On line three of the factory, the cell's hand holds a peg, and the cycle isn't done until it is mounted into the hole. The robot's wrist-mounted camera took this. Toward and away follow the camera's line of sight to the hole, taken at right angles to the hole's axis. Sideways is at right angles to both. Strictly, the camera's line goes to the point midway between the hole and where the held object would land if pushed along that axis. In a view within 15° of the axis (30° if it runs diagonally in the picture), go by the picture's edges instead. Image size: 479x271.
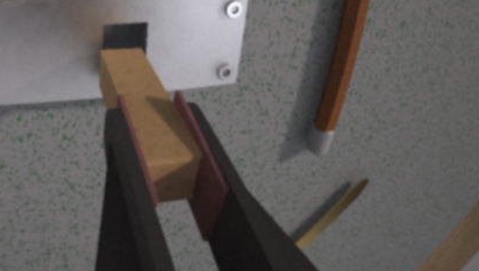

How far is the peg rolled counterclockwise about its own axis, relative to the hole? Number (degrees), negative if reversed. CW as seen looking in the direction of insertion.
-1
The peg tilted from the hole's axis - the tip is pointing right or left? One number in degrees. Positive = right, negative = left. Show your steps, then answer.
Tip at [119, 66]
30 mm back along its center line: [146, 128]
If it were straight, that would be at [150, 126]
The difference has a component of 4.1 px left
At about 4.53 px/mm, that's 4.1 / 4.53 = 0.9 mm
Its tail end leans asin(0.9 / 30) = 2° that way, so its tip points right
Answer: 2
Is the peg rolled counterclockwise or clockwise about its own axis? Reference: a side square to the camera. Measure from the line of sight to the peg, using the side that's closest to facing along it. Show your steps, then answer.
Across its tip, its midline runs from [102, 67] to [136, 65]
Square to the camera, that would run from [103, 73] to [135, 59]
So it's rolled about 24° clockwise
Answer: clockwise
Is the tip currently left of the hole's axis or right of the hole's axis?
left
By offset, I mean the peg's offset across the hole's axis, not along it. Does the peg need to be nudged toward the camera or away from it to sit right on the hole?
Toward it
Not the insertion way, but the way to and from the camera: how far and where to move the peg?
3.7 mm closer to the camera
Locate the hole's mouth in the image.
[125, 44]
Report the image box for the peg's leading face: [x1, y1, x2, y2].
[101, 49, 138, 82]
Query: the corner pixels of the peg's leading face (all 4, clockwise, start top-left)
[102, 51], [138, 49], [135, 80], [101, 82]
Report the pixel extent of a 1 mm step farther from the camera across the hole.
3.1
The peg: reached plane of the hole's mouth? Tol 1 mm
no
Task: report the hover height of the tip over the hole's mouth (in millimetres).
2.8
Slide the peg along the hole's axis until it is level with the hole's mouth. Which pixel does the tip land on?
[117, 62]
